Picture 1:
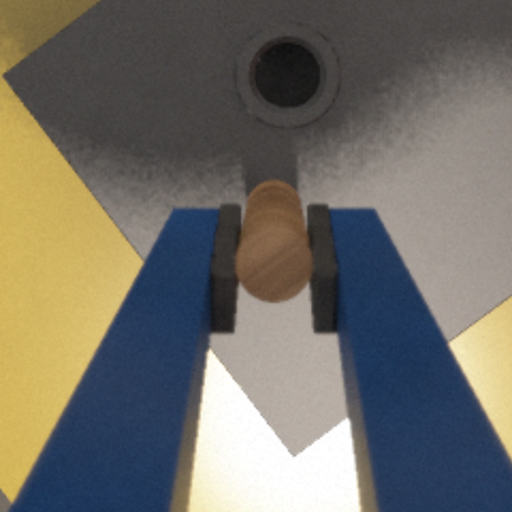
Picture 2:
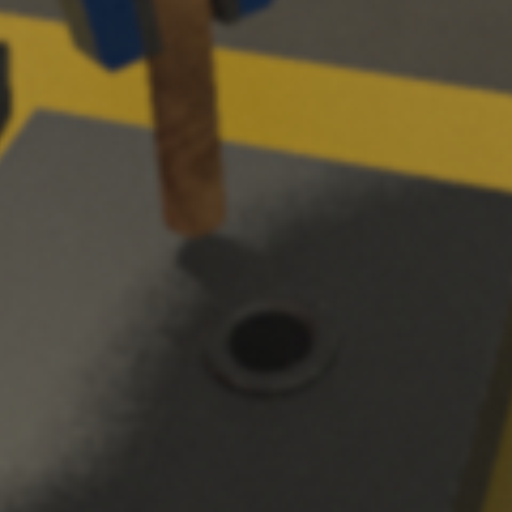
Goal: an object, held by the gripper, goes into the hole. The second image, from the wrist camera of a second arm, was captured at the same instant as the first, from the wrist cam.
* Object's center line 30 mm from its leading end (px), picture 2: (175,11)
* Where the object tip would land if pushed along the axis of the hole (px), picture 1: (274,204)
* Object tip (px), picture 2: (194,214)
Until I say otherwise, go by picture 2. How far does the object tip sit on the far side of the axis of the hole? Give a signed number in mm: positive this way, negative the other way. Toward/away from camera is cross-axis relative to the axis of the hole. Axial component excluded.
17.3
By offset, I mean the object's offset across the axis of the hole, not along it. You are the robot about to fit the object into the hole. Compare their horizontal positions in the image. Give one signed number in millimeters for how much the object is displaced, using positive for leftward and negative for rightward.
+7.6 mm
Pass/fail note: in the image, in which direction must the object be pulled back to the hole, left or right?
Right
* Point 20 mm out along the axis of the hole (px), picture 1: (289,75)
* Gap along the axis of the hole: 3.9 mm
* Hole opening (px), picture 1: (287,75)
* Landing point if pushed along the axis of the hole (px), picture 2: (197,238)
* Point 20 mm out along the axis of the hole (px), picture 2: (260,202)
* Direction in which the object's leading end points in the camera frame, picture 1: [0.00, -0.04, 1.00]
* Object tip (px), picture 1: (274,207)
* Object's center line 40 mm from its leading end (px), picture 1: (274,254)
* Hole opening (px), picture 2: (269,335)
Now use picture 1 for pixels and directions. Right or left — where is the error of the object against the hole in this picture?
Left
